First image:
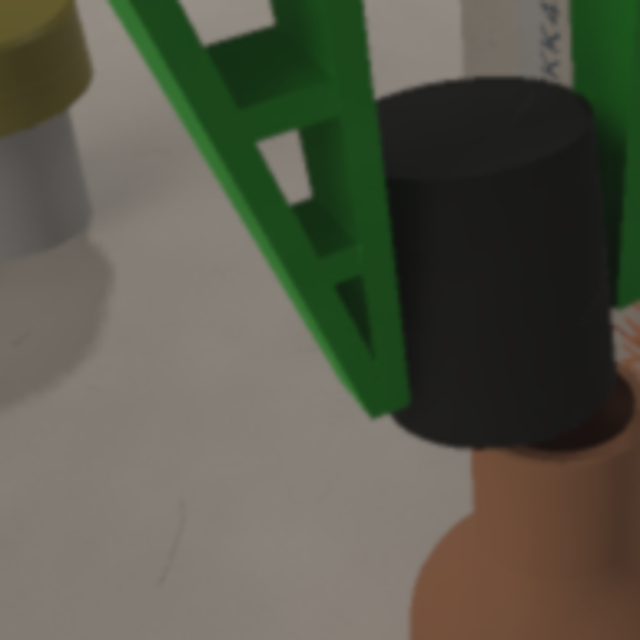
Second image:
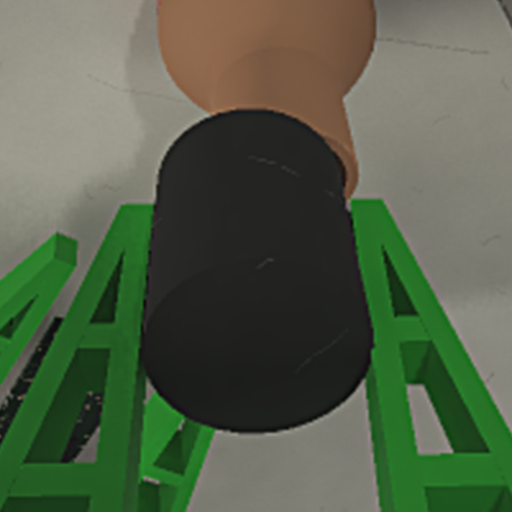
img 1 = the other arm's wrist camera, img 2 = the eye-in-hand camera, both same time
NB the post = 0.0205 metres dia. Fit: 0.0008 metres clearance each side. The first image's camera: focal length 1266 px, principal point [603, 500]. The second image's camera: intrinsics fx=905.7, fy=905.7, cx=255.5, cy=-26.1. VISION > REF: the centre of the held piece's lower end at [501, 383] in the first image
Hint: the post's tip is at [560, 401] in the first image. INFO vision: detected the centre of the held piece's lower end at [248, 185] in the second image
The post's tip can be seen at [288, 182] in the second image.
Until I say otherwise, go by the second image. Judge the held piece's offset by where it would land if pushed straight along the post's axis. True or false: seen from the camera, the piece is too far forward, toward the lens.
True

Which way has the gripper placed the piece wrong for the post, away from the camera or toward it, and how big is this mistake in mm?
Toward the camera, 3 mm.

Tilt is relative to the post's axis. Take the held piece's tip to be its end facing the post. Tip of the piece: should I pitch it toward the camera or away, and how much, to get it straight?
Toward, 10°
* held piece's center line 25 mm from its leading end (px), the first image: [467, 166]
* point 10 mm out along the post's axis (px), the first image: [561, 329]
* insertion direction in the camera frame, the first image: [-0.03, 0.71, 0.70]
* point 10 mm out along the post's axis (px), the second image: [295, 236]
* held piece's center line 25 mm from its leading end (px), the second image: [256, 321]
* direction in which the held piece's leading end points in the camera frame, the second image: [-0.04, -0.40, 0.92]
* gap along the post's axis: 3 mm
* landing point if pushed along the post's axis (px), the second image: [247, 169]
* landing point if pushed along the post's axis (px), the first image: [501, 405]
